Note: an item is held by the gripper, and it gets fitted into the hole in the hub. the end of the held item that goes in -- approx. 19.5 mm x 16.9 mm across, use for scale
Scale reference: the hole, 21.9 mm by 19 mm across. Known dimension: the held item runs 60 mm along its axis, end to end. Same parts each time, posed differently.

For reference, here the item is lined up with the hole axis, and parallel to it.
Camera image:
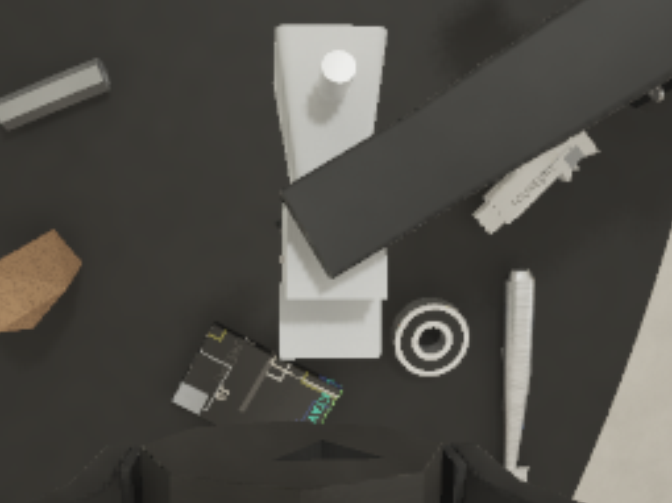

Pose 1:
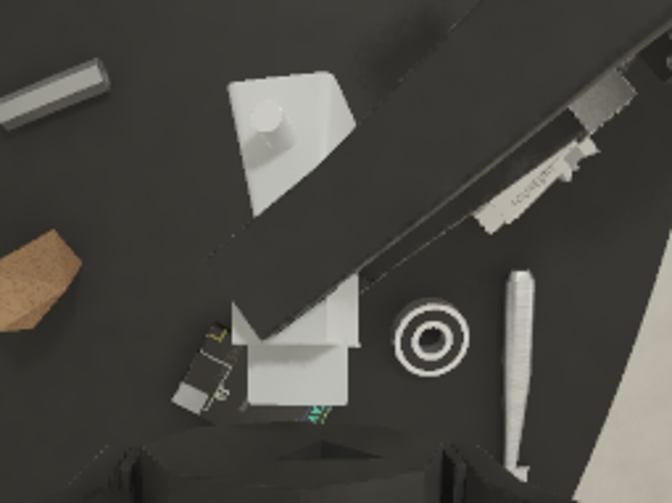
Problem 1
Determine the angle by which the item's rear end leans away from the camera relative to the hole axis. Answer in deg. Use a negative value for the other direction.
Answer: +5.8
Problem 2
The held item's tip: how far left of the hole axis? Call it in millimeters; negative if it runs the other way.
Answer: +4.7
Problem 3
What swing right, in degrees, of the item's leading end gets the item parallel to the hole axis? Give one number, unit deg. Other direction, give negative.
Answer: -0.6
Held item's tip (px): (303, 403)
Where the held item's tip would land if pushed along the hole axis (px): (303, 453)
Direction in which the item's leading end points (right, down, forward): [0.00, 0.98, -0.19]
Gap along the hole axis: 10.1 mm

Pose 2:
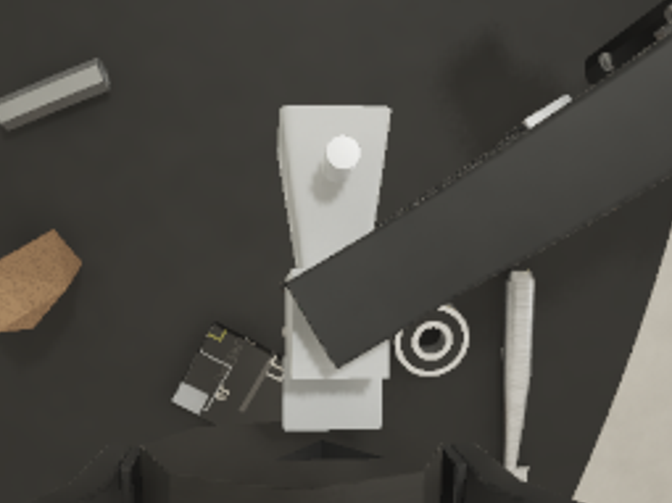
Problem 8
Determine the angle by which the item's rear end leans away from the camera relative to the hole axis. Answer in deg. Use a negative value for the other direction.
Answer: +1.6
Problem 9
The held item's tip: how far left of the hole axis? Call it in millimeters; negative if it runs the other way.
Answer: -0.6
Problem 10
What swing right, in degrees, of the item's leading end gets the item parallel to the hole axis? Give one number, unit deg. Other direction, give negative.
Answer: -0.2
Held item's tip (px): (330, 425)
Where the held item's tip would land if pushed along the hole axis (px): (330, 449)
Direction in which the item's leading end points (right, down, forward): [0.00, 0.99, -0.12]
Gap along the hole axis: 5.0 mm

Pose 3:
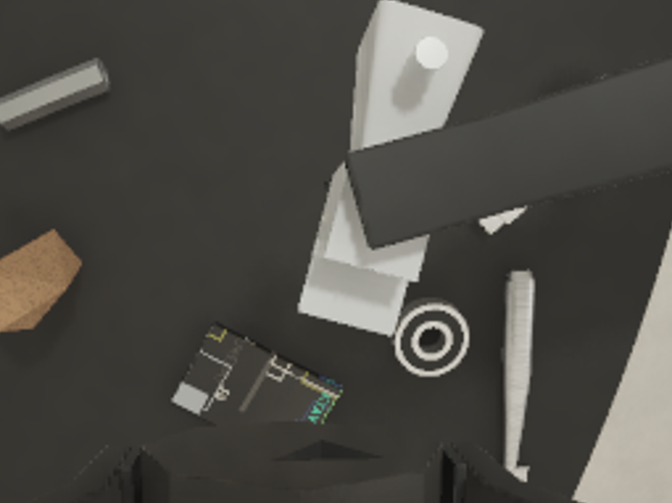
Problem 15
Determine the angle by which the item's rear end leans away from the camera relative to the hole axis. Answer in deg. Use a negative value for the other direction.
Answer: -2.4
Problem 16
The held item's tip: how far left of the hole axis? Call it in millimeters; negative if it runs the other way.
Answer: -3.0
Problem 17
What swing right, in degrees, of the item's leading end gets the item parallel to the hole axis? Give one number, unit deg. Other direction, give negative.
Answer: +15.5
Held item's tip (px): (342, 321)
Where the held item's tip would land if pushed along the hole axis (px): (341, 448)
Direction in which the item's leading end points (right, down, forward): [-0.26, 0.96, -0.02]
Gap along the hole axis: 26.3 mm

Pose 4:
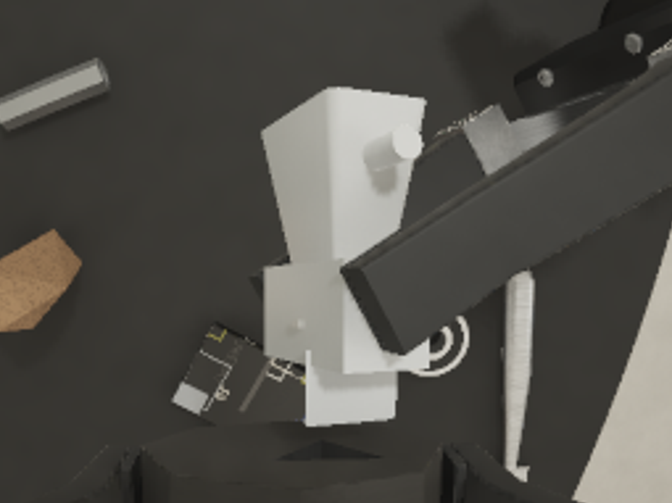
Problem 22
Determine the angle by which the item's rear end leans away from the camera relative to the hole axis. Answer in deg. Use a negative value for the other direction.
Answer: 0.0
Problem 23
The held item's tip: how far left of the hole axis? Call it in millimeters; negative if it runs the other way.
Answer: -2.3
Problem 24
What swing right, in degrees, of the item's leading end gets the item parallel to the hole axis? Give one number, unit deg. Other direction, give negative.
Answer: 0.0
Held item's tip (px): (338, 418)
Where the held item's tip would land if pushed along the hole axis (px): (338, 452)
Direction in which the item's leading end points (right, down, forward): [0.00, 1.00, -0.09]
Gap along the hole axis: 7.0 mm
